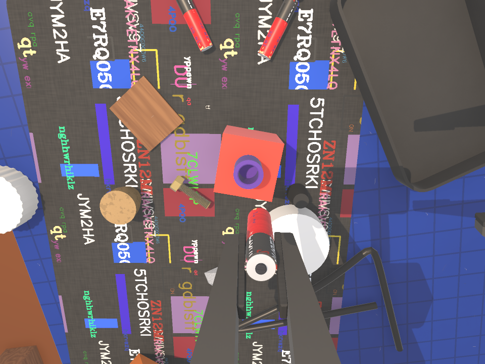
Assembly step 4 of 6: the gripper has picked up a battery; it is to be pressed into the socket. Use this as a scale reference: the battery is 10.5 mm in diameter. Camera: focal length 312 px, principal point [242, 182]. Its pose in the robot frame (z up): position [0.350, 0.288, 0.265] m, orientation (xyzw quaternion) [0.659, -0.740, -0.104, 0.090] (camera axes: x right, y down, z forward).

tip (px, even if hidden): [259, 218]
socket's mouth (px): [248, 174]
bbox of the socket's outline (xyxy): [238, 165, 258, 184]
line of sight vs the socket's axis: 15°
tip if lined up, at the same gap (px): [250, 208]
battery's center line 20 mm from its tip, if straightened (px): [261, 237]
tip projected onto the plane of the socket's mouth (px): [254, 182]
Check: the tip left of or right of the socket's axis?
right
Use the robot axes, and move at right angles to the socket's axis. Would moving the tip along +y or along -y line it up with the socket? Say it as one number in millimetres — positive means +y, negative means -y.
+3
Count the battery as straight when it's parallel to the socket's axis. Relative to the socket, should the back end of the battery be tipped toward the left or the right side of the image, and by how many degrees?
Toward the right side, 2 degrees
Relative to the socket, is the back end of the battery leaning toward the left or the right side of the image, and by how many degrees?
Toward the left side, 2 degrees
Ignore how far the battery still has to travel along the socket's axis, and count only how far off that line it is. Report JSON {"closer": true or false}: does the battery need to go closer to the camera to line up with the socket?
{"closer": true}
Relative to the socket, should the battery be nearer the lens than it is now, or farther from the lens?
Nearer
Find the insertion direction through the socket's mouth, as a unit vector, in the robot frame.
[0.00, 0.00, -1.00]
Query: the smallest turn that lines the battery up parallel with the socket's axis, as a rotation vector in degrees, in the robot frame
[2, -2, 0]
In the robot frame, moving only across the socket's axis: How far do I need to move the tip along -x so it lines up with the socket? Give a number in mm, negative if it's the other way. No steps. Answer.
-5
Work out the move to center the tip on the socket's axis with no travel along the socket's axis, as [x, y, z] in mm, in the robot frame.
[5.2, 3.4, 0.0]
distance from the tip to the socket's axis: 6 mm
